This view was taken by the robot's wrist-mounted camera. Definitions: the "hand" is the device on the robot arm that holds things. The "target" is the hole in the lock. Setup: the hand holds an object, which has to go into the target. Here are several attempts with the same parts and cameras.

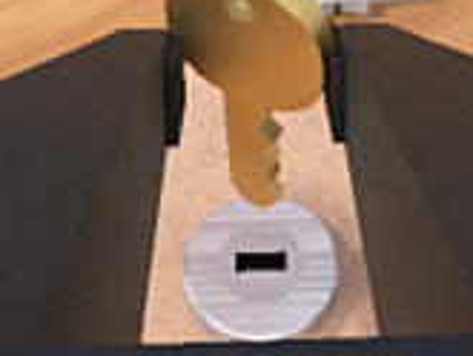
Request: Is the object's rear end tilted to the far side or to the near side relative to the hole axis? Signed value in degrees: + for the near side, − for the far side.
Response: -2
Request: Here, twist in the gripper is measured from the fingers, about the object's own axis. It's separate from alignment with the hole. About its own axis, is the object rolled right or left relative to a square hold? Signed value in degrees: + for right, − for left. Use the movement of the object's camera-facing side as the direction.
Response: -29
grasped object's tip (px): (259, 198)
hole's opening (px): (260, 262)
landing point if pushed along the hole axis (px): (260, 276)

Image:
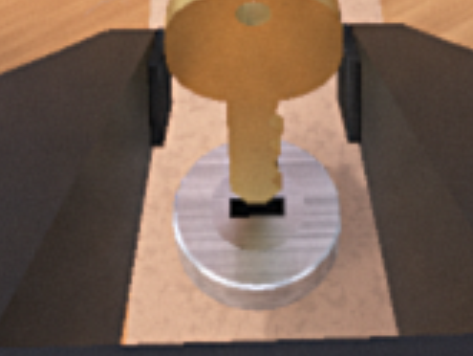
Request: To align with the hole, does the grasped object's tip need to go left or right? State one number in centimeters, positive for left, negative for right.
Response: 0.00
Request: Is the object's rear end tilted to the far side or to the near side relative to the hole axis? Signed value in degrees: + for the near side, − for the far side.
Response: 0
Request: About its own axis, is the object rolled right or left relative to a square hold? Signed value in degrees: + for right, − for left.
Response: 0
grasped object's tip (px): (257, 194)
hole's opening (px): (257, 207)
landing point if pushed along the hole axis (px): (257, 207)

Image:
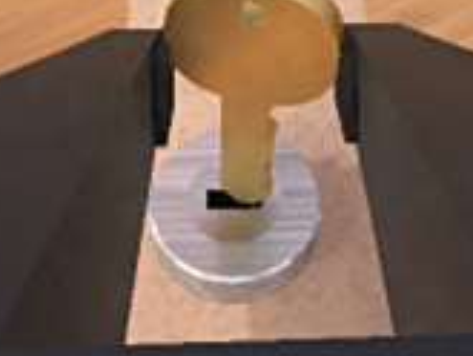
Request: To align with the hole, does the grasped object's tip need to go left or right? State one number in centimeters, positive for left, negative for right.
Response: 0.18
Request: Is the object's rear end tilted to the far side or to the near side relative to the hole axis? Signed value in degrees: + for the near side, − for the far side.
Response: 0
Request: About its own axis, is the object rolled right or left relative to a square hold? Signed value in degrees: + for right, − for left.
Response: -12
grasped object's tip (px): (247, 194)
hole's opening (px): (234, 199)
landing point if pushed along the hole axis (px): (247, 195)

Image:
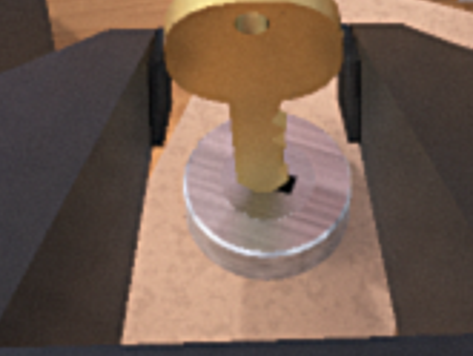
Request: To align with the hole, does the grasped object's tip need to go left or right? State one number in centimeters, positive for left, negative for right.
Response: -0.06
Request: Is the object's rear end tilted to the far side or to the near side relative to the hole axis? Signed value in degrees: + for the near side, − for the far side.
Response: 6
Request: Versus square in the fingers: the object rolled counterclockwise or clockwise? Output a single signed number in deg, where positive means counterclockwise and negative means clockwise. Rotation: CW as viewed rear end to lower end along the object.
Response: 0
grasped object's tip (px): (263, 183)
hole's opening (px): (267, 178)
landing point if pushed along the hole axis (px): (263, 185)

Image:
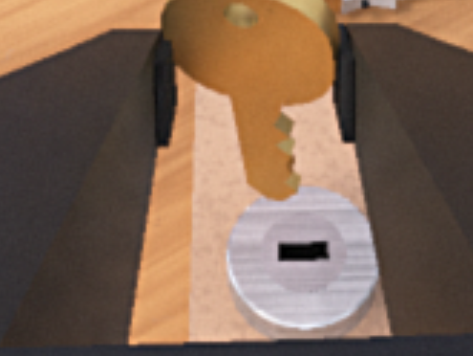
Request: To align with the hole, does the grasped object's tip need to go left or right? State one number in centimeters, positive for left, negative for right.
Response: -0.39
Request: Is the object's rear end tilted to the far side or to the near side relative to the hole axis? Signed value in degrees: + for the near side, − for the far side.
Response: 1
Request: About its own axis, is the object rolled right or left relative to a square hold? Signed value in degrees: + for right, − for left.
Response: -16
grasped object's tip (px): (277, 192)
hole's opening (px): (303, 251)
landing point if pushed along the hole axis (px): (276, 271)

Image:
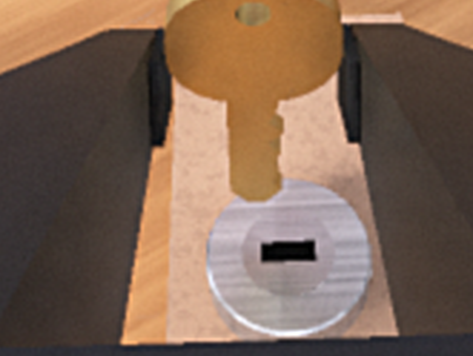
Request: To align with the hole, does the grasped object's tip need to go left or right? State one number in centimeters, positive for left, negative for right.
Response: -0.39
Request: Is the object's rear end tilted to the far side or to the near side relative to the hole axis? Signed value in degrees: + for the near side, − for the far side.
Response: -2
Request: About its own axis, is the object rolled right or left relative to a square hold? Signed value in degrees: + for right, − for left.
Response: 0
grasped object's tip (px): (257, 194)
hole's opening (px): (288, 251)
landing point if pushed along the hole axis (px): (259, 231)

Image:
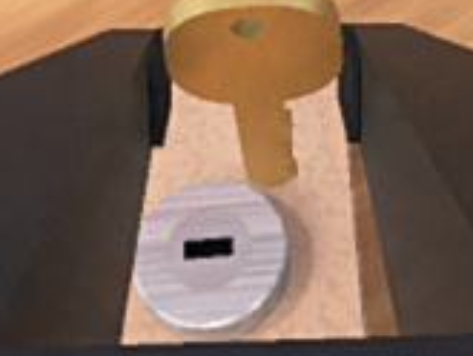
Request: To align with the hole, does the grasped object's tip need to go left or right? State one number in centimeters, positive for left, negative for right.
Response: 1.17
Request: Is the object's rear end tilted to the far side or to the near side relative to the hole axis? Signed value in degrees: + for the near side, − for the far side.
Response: 3
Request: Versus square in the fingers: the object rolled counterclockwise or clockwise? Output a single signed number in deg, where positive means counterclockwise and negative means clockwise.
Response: 0
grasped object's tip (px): (274, 179)
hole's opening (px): (208, 248)
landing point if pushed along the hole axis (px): (287, 237)

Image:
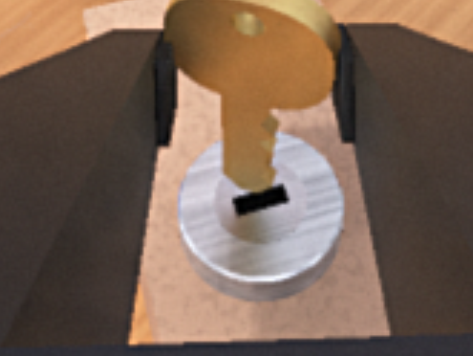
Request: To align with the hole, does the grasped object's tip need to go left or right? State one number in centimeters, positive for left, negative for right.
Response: -0.14
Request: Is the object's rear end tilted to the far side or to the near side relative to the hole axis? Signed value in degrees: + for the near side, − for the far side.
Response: 3
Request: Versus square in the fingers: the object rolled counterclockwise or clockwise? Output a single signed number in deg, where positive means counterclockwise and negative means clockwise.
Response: -18
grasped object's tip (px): (250, 182)
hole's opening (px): (260, 200)
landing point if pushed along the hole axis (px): (250, 197)
